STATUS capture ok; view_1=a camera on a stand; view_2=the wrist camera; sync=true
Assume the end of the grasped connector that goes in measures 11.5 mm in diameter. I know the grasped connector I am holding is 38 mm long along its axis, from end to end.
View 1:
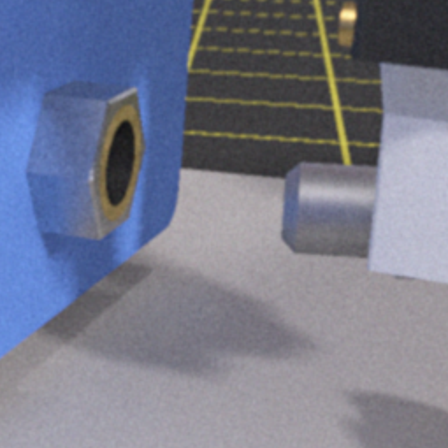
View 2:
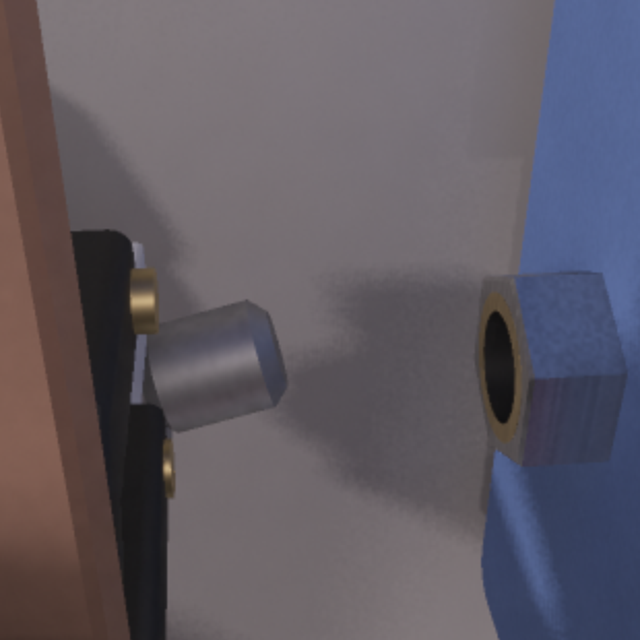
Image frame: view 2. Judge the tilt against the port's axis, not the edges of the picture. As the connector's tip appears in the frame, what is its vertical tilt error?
Tip tilted up

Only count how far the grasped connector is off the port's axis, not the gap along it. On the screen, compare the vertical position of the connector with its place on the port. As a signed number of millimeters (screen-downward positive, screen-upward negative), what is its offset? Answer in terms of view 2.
-3.2 mm

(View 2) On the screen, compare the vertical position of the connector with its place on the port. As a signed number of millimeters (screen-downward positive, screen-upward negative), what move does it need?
+3.2 mm

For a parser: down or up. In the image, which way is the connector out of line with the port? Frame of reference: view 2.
up

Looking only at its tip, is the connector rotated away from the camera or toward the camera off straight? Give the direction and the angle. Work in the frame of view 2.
Toward the camera, 7°
